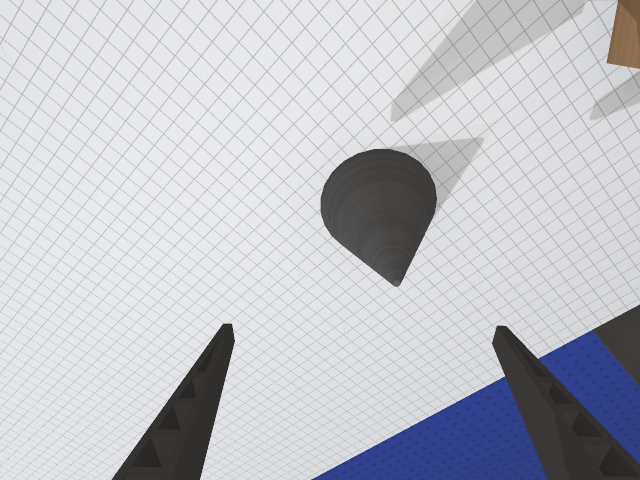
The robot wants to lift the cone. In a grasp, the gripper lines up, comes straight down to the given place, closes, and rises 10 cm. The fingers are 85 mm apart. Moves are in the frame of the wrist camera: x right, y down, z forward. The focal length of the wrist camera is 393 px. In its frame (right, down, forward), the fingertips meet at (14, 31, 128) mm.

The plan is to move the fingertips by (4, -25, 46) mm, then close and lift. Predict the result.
It's held firmly, and lifts cleanly.
